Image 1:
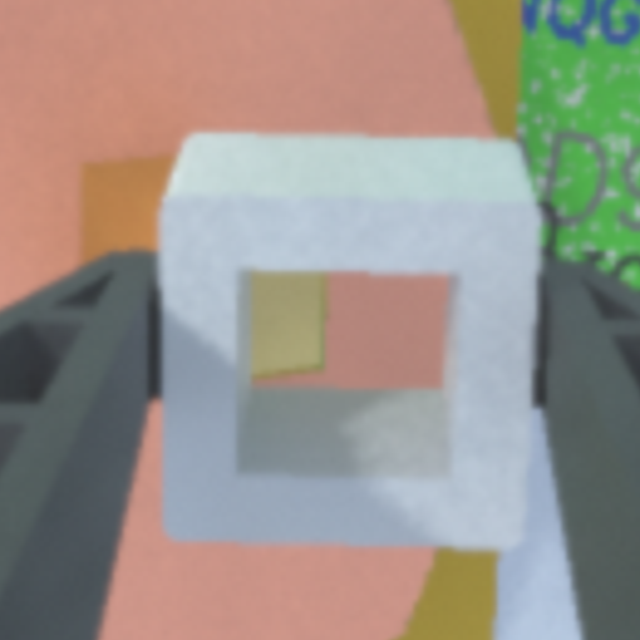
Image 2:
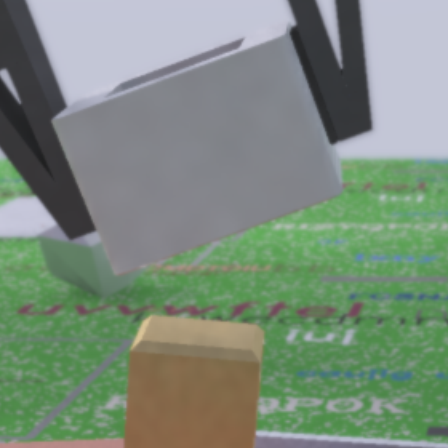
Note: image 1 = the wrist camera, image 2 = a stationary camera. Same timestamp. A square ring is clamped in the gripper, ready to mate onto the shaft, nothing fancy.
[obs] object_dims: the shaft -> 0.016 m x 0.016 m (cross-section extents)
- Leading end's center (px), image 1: (348, 296)
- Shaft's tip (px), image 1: (255, 306)
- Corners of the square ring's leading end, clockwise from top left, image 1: (183, 131), (521, 139), (506, 452), (184, 445)
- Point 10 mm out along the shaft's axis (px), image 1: (297, 337)
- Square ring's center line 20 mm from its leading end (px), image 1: (347, 376)
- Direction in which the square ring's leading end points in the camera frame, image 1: [0.01, -0.29, 0.96]
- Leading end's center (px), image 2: (234, 214)
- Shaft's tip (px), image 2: (200, 332)
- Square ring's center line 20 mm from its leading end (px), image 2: (177, 66)
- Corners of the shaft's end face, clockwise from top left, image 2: (152, 315), (256, 324), (252, 350), (141, 340)
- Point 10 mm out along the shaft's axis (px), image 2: (206, 255)
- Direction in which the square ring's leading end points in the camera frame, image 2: [0.34, 0.91, 0.26]
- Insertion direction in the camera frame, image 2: [-0.10, 0.96, 0.25]
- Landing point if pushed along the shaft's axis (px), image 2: (225, 324)
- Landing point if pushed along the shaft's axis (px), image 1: (284, 252)
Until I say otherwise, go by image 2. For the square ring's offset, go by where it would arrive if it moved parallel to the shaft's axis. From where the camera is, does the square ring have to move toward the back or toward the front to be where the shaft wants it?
front
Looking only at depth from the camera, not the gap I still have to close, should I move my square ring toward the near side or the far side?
Toward the near side.
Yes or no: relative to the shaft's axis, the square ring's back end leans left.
Yes
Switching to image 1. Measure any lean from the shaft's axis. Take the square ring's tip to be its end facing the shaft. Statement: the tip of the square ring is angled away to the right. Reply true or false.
true
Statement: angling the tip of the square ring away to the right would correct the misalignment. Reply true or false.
false
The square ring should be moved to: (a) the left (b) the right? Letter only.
a
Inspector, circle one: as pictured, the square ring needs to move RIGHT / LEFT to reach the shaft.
Left
